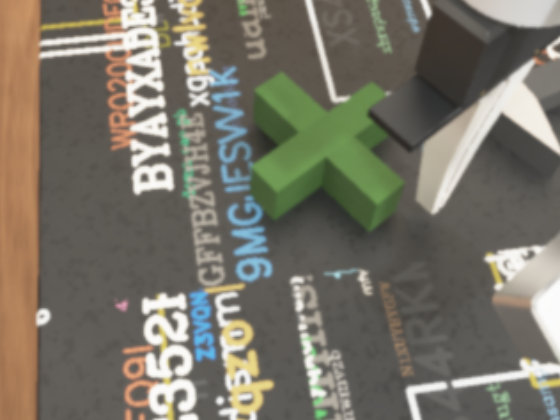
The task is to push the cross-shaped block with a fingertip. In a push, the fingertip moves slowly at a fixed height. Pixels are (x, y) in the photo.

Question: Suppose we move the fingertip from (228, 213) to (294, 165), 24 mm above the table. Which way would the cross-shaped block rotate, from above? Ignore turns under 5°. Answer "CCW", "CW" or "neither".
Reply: neither
